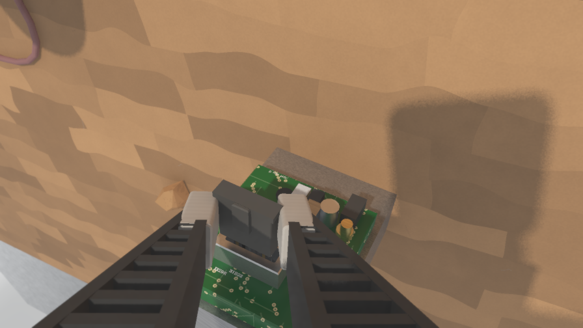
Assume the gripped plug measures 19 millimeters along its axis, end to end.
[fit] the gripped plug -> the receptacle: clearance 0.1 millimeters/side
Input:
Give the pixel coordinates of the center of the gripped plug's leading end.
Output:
[248, 239]

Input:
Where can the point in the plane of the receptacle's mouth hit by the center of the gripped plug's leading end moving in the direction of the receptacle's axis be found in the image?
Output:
[249, 249]

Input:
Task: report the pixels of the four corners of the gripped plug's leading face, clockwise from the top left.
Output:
[228, 222], [278, 245], [270, 258], [219, 233]

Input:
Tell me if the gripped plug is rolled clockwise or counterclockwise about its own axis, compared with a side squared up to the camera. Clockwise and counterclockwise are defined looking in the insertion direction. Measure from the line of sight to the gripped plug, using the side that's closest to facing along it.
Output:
Clockwise

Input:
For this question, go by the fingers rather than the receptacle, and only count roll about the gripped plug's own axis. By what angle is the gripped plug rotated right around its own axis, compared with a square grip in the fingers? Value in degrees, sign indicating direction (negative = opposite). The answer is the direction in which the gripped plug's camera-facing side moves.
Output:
-30

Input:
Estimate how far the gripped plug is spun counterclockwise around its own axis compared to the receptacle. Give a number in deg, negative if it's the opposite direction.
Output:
0

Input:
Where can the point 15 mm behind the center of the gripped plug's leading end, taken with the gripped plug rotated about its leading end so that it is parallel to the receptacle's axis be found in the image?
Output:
[247, 208]

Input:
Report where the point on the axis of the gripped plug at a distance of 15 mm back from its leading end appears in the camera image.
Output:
[247, 208]

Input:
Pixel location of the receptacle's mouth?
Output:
[253, 244]

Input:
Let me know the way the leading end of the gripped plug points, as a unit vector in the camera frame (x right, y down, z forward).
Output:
[-0.06, 0.69, 0.72]

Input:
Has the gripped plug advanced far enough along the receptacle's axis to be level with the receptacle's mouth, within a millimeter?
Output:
No

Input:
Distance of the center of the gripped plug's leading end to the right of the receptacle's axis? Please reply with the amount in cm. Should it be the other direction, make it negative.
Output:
-0.14

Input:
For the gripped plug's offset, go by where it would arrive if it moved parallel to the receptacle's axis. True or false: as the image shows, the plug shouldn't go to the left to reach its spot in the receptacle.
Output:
True

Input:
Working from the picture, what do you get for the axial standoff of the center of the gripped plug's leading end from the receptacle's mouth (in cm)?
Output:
0.52 cm

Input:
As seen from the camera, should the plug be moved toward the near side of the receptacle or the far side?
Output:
far
